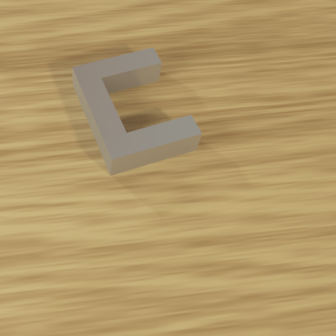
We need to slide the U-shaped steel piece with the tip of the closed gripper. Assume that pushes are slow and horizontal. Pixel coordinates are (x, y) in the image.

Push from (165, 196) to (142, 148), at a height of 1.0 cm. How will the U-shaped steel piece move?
It slides along with almost no turn.
